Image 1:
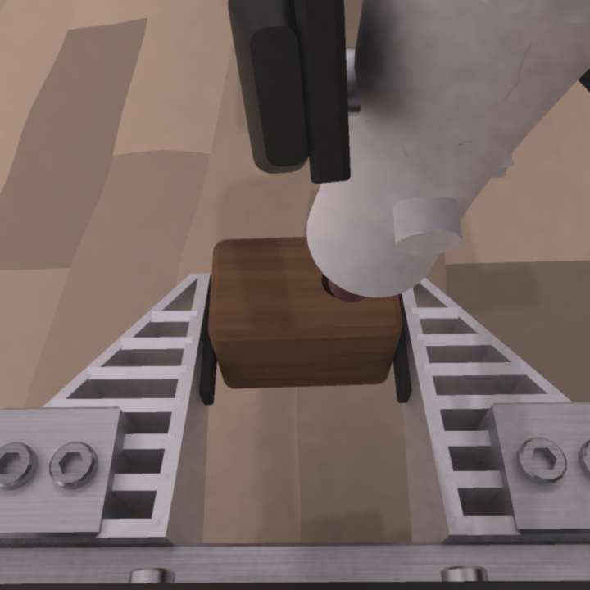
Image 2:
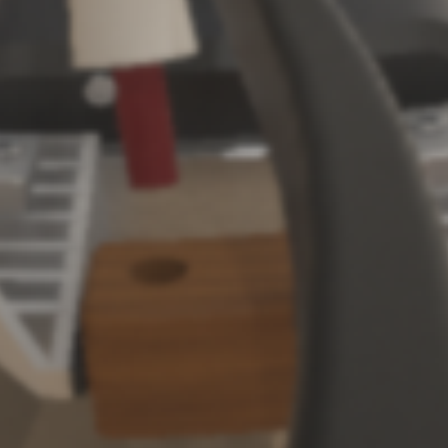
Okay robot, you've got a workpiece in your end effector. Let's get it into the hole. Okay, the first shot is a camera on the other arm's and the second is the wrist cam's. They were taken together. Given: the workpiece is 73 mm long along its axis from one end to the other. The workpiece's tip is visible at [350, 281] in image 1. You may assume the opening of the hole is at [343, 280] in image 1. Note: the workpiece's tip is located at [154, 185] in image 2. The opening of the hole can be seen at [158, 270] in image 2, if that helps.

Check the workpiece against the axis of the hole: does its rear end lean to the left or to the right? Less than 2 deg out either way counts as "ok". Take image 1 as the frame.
right
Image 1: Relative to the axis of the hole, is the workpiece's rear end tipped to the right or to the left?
right
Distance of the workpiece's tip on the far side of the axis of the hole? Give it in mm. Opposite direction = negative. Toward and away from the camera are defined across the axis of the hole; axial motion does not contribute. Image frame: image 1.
-6
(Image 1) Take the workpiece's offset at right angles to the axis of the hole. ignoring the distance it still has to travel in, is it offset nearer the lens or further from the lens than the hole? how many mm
nearer the lens, 6 mm
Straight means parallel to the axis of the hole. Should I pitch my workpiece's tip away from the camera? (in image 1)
No.
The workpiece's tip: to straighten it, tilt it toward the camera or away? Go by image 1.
Toward, by 14°.
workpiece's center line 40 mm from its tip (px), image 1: [431, 112]
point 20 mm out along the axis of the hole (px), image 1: [351, 196]
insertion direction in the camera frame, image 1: [0.02, 0.54, 0.84]
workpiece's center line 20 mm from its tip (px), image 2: [132, 36]
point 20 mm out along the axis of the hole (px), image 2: [145, 131]
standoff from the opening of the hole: 9 mm
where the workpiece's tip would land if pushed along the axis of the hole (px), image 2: [160, 246]
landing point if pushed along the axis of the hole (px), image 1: [346, 314]
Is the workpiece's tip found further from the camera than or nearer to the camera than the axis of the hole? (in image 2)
further
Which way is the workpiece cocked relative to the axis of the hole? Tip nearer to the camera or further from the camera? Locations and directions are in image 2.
nearer
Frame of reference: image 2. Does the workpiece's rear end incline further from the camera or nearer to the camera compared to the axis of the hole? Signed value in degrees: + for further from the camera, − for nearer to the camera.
15
